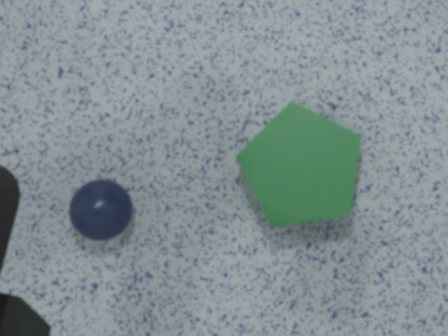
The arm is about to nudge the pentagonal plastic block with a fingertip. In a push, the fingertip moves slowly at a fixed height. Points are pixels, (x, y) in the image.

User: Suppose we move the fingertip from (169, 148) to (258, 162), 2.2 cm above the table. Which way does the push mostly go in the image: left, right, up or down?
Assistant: right

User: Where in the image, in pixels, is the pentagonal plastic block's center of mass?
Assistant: (302, 168)

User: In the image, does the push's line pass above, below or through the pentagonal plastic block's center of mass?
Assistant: Through it

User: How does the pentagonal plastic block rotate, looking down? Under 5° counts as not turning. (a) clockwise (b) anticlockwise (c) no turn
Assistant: c
